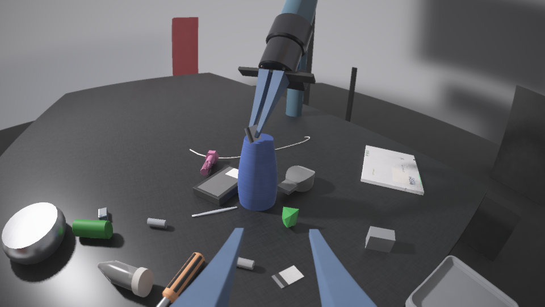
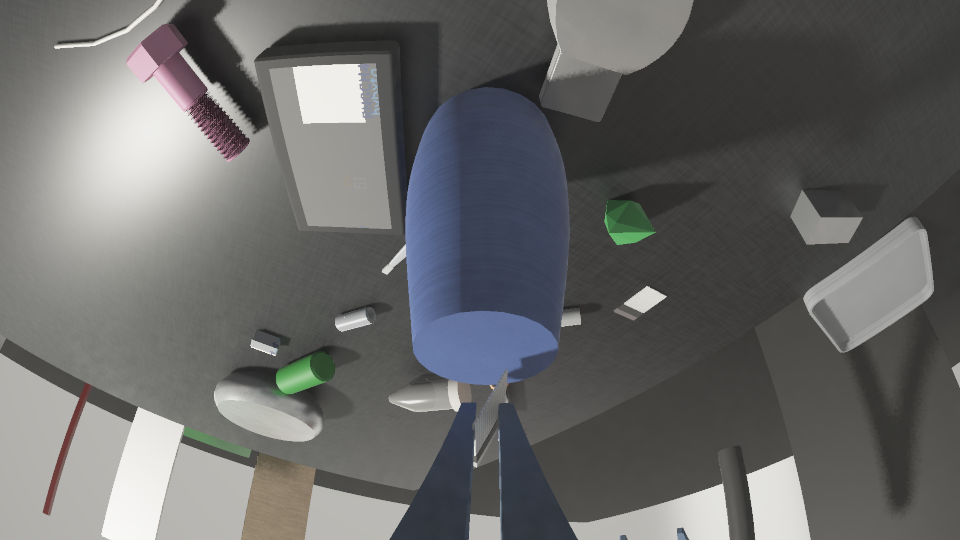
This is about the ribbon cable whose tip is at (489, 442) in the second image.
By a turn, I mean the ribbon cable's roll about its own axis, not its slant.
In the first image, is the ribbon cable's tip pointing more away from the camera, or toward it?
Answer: toward

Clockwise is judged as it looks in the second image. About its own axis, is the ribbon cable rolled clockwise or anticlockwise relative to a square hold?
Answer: clockwise

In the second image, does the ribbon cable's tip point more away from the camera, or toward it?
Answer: away
